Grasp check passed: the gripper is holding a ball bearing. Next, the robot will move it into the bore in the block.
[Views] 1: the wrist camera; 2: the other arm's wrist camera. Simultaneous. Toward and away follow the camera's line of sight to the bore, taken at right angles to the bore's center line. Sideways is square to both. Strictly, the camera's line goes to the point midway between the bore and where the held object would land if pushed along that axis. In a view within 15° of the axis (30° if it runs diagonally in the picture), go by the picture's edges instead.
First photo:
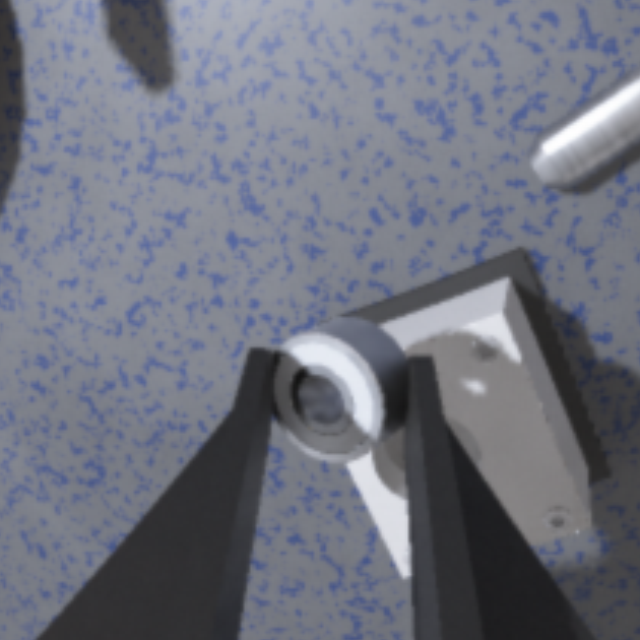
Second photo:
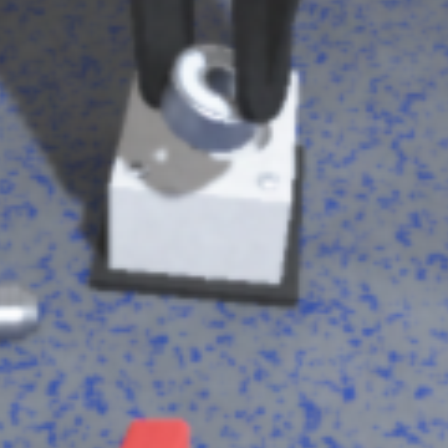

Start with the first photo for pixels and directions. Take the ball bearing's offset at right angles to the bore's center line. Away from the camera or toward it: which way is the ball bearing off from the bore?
toward
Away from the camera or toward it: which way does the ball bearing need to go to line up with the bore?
away
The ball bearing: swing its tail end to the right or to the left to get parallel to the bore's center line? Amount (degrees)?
right, 17 degrees
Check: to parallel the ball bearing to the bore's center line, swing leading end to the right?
no
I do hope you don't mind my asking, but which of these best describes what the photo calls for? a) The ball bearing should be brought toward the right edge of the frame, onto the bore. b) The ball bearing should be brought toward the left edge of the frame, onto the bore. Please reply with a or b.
a
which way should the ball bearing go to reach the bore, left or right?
right
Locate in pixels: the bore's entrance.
[426, 460]
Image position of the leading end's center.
[356, 380]
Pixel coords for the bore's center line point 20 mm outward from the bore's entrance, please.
[407, 512]
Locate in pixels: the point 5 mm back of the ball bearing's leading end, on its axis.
[339, 390]
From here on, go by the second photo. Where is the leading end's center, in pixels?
[208, 114]
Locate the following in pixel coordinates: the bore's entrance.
[227, 131]
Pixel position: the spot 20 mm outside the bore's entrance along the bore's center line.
[232, 60]
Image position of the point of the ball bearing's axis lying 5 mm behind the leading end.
[215, 98]
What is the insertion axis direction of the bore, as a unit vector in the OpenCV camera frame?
[-0.02, 0.69, 0.72]
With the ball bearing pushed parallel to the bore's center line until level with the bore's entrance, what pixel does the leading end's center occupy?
[202, 204]
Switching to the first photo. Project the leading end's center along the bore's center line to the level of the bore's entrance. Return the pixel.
[388, 332]
